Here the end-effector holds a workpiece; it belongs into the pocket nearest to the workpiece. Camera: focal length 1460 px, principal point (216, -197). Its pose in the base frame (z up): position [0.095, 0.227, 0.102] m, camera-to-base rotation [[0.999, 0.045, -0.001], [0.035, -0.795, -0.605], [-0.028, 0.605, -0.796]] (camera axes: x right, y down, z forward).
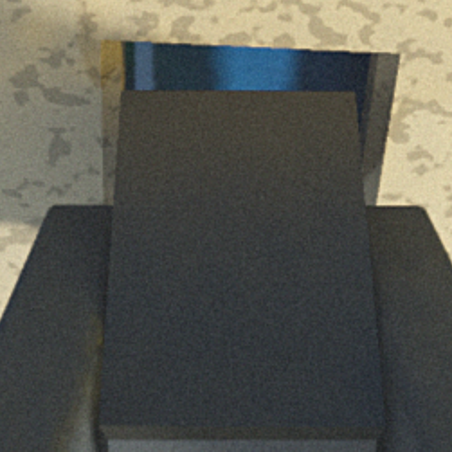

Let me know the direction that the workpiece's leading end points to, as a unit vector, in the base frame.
[-0.03, 0.04, -1.00]
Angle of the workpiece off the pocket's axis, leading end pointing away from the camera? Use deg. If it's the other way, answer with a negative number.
-2
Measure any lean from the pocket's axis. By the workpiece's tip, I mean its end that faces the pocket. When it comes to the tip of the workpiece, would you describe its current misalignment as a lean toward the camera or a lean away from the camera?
Toward
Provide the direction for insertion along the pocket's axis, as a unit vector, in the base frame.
[0.00, 0.00, -1.00]
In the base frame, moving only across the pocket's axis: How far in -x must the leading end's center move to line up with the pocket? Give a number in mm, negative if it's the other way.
-0.6
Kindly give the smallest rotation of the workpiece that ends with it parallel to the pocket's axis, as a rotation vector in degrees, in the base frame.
[-2, -2, 0]
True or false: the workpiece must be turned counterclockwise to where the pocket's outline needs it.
False
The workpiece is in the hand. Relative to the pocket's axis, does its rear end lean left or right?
right
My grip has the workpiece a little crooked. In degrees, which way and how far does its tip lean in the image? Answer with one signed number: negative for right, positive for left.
2°
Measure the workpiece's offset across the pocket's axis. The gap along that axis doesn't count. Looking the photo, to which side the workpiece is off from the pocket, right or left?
Left
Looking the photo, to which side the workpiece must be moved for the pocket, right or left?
Right
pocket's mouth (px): (242, 162)
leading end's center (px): (235, 174)
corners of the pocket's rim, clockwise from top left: (119, 53), (380, 65), (350, 259), (120, 249)
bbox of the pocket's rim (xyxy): [119, 53, 380, 259]
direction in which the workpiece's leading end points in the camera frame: [0.00, -0.64, 0.77]
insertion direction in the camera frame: [0.03, -0.60, 0.80]
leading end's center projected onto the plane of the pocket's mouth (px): (236, 159)
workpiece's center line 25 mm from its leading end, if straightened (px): (230, 411)
